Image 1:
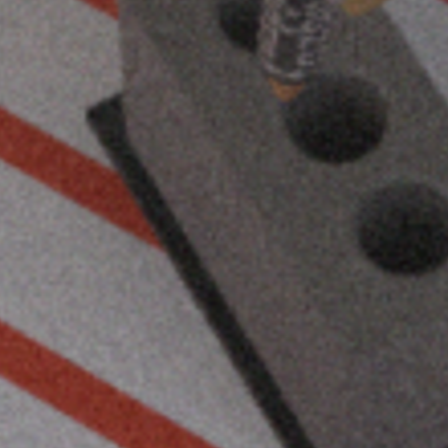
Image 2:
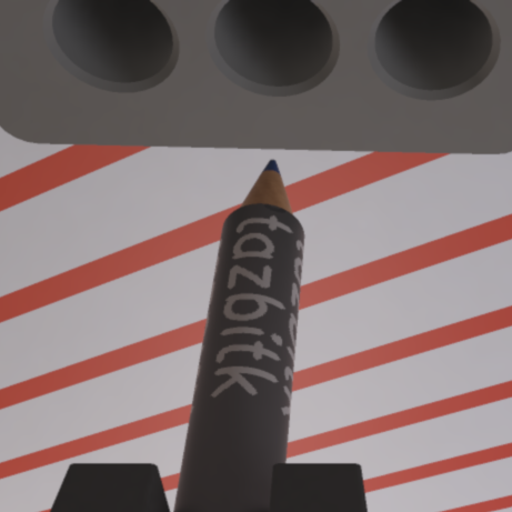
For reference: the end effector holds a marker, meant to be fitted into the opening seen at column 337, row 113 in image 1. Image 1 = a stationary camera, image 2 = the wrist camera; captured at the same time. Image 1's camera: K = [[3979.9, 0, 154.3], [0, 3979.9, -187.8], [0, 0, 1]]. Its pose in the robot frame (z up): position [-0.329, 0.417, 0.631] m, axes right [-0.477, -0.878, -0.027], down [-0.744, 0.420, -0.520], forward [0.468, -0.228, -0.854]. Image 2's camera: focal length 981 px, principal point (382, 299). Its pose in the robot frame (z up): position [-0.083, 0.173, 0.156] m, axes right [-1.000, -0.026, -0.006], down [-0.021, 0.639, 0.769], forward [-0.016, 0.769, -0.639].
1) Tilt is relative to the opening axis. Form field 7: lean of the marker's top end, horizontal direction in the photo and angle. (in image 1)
Right, 4.2°
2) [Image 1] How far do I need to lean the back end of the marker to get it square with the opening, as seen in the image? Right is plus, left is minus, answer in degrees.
-4.2°
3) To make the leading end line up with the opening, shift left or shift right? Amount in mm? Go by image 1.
right, 8.9 mm
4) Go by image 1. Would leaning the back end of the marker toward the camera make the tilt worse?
No
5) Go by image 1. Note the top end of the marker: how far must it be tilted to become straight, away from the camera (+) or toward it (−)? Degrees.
-2.2°
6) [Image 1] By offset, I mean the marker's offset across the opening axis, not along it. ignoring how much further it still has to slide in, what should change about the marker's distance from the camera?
make it farther
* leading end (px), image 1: (283, 104)
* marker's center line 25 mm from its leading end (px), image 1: (295, 27)
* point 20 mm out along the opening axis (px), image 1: (338, 57)
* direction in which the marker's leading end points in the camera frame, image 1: [-0.05, 0.55, 0.83]
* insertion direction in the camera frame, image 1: [0.03, 0.52, 0.85]
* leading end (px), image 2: (272, 162)
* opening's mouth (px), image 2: (273, 43)
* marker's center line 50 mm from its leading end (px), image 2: (237, 442)
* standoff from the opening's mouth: 14.0 mm
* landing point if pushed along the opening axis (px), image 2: (279, 100)
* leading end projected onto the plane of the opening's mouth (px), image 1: (283, 142)
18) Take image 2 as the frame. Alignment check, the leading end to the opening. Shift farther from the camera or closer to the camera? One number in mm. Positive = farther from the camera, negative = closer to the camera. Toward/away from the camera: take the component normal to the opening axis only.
-10.4
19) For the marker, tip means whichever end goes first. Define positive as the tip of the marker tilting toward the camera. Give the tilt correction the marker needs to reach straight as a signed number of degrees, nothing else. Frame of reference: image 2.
4.8
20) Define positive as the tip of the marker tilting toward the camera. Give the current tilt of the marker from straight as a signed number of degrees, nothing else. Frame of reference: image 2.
-4.8
